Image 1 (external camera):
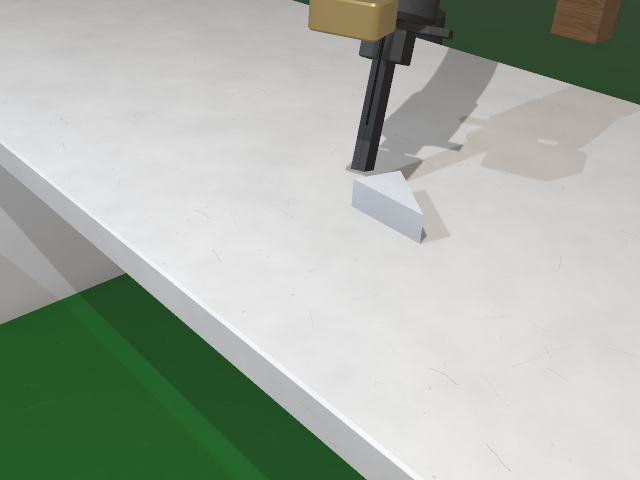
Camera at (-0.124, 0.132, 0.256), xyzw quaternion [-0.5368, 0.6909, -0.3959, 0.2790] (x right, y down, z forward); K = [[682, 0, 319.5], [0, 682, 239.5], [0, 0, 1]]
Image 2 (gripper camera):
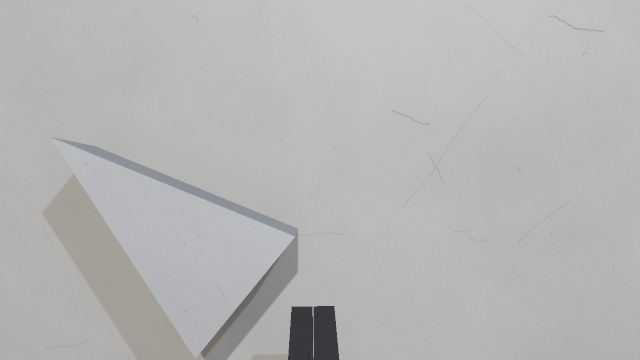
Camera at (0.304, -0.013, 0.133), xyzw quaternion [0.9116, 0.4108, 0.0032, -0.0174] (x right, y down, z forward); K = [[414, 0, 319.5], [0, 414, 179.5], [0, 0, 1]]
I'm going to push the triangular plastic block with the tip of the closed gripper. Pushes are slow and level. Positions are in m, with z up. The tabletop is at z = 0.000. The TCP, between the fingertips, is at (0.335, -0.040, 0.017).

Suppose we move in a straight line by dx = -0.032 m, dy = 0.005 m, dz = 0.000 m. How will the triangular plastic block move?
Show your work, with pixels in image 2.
The push goes from (313, 341) to (250, 242).
In image 2, it goes mostly up.
The center of mass is at (193, 238). Projected to the push's height, it's at (187, 241).
The push's line passes right of the center of mass.
Pushing up, right of the center of mass, turns it counterclockwise.
Answer: It slides, and turns counterclockwise by about 30° (seen from above).
